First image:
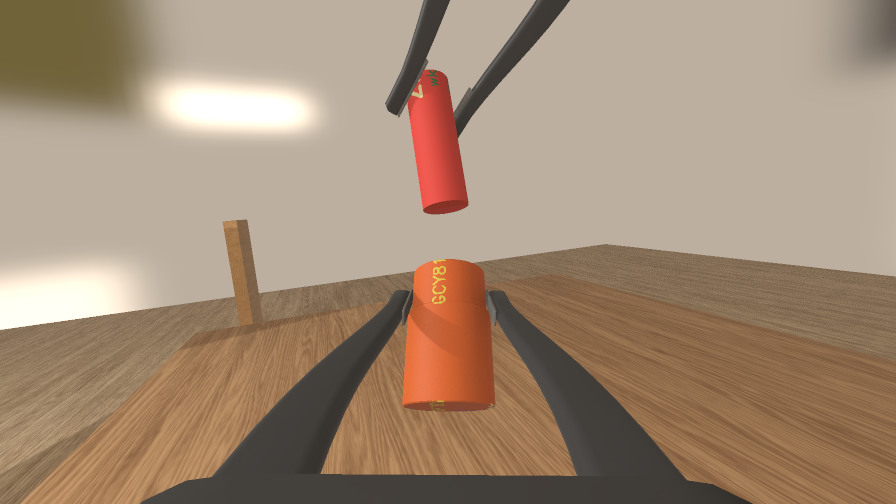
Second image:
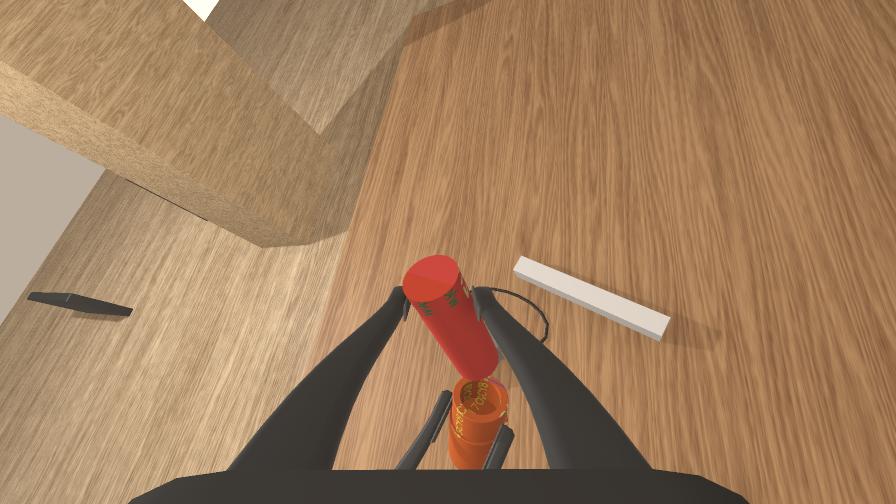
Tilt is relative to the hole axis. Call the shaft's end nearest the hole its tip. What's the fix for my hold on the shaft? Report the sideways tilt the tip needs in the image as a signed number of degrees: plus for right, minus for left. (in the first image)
-9°

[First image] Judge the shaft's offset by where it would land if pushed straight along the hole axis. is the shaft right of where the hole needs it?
no

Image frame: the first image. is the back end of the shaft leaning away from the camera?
no

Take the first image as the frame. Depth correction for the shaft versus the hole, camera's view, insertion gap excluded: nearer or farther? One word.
farther

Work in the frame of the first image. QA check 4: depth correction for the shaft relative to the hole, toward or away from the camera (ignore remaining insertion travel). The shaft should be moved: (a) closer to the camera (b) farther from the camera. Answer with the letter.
b
